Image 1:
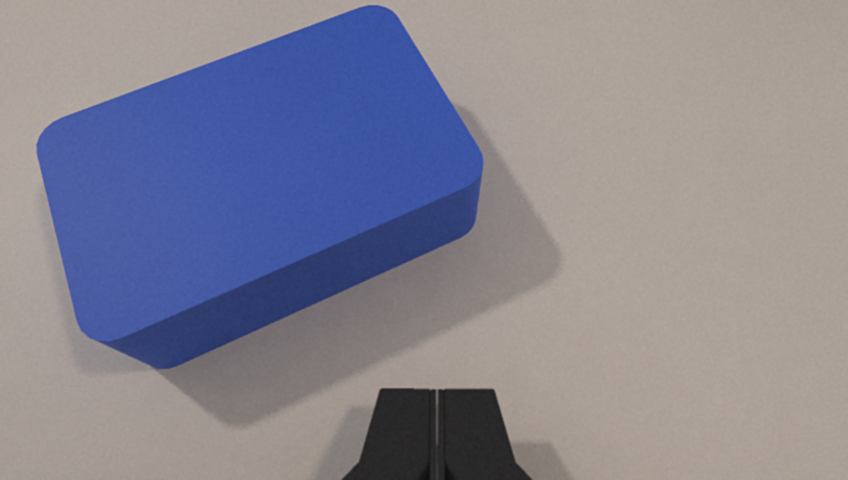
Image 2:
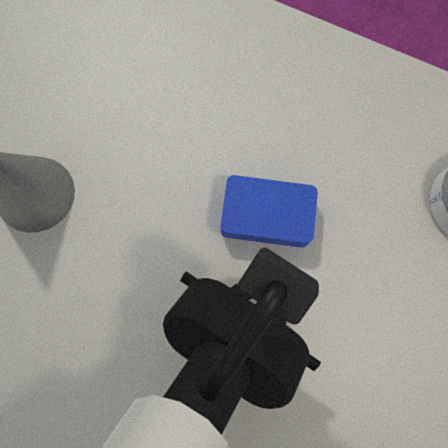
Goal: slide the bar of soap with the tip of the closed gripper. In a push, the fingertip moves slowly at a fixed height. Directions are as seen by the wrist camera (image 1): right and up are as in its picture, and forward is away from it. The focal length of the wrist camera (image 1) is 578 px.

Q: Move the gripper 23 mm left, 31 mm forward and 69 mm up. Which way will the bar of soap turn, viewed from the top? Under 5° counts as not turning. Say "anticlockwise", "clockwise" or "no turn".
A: anticlockwise

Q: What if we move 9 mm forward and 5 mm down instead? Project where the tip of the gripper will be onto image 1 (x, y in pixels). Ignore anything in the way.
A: [436, 421]
